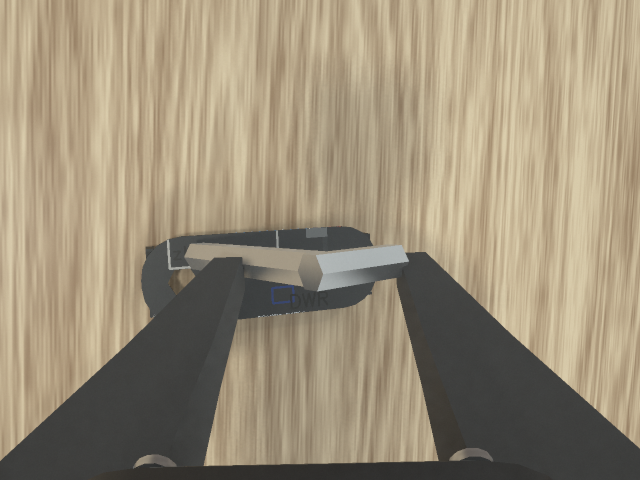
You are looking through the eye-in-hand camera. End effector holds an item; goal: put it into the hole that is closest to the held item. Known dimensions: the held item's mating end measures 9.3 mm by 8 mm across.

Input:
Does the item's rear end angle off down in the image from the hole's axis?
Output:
No
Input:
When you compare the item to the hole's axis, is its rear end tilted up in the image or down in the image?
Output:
Up
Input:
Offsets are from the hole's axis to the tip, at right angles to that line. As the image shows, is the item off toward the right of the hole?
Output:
Yes
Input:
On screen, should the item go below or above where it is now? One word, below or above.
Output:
below
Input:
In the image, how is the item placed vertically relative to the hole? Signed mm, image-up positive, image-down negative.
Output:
+9.5 mm
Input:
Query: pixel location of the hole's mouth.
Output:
(183, 282)
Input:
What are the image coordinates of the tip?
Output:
(196, 255)
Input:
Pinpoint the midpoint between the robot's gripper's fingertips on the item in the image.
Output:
(320, 269)
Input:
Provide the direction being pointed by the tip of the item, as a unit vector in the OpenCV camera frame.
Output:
[-0.63, -0.03, 0.78]
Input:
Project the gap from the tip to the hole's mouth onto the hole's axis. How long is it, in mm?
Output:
Hard to tell when looking along the axis: about 5 to 25 mm. A side view would settle it.
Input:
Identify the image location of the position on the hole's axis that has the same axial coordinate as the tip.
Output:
(184, 285)
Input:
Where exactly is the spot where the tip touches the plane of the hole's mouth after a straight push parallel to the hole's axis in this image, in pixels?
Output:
(194, 253)
